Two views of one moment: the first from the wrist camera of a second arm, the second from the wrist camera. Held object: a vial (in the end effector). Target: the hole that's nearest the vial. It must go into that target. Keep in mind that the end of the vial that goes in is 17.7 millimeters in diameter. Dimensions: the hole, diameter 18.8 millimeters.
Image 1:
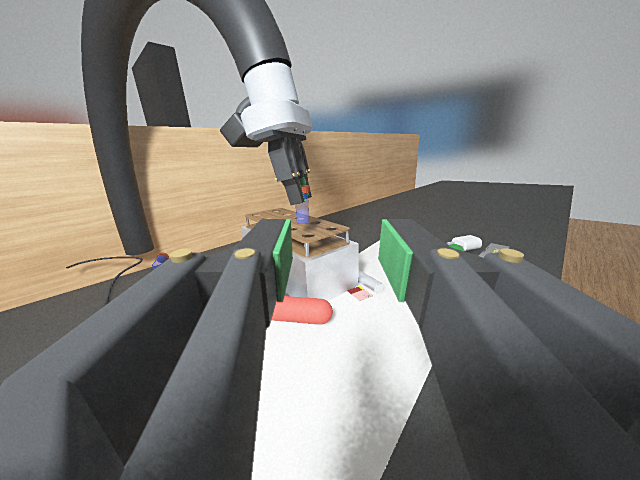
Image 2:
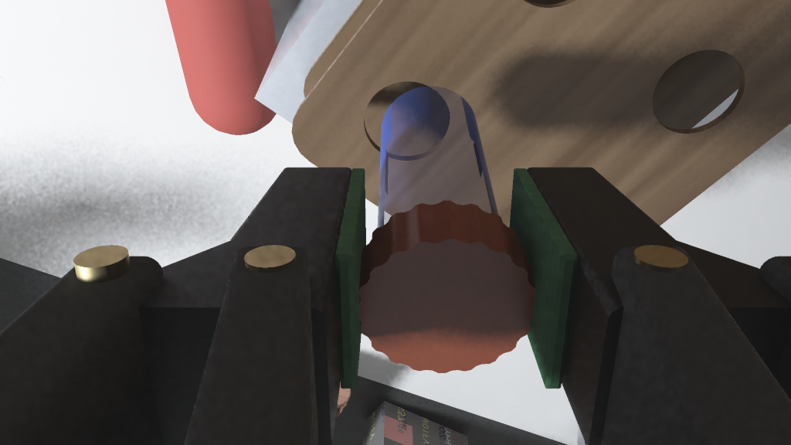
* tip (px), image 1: [303, 222]
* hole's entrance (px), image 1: [308, 235]
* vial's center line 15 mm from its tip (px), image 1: [302, 211]
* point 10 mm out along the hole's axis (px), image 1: [307, 228]
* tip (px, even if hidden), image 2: [428, 128]
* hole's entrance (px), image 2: [407, 122]
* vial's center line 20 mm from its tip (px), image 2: [434, 185]
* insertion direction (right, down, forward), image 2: [0.00, -0.57, 0.82]
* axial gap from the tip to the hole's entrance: 17.2 mm
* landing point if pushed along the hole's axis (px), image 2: [425, 91]
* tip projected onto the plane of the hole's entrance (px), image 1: [304, 234]
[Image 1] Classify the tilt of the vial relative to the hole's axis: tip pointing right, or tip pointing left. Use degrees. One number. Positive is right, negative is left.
0
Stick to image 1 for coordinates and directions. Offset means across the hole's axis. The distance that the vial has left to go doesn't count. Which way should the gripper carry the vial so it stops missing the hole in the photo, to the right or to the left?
It should carry it to the right.
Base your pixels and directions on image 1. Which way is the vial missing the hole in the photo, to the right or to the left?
It's missing it to the left.
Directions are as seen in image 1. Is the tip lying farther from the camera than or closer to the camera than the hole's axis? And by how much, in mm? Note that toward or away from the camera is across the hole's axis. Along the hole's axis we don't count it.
5.7 mm farther
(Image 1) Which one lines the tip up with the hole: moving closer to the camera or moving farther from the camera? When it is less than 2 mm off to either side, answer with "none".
closer
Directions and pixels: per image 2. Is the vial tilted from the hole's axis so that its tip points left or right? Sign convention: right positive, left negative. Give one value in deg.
0
